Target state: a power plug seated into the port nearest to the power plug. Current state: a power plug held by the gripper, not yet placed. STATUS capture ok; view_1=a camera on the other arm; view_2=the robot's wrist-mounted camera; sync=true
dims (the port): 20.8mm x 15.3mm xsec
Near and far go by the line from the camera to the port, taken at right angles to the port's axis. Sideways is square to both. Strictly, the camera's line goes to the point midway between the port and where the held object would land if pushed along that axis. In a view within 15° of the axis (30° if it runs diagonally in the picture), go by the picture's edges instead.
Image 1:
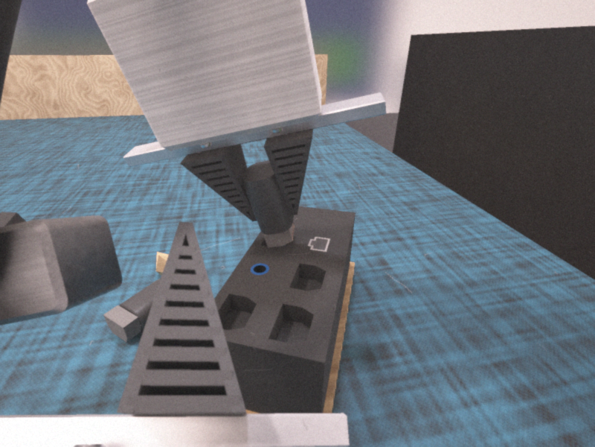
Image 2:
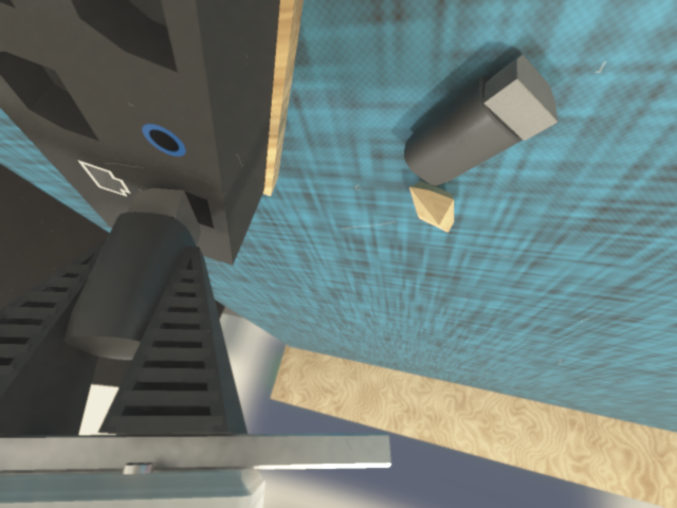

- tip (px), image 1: (282, 235)
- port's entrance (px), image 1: (277, 238)
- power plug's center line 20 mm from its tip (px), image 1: (273, 208)
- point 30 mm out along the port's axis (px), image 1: (276, 193)
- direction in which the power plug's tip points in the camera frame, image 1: [0.23, 0.78, 0.58]
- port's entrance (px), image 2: (188, 207)
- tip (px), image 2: (169, 210)
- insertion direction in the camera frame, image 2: [0.23, -0.88, 0.42]
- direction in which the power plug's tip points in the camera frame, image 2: [-0.01, -0.85, 0.53]
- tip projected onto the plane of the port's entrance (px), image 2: (175, 199)
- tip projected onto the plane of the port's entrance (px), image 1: (282, 241)
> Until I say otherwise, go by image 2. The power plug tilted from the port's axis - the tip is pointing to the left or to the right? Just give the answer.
left
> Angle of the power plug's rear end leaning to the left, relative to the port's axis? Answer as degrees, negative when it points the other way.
-6.9
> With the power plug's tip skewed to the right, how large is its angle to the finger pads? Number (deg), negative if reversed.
0.0
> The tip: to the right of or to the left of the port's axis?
left
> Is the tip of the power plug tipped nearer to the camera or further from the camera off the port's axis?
further
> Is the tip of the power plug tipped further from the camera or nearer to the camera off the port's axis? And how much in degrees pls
13.5° further
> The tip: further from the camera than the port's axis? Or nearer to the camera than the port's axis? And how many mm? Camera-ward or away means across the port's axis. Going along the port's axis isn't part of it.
1 mm nearer
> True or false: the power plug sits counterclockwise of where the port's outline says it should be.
True.
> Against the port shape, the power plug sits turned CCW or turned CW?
CCW
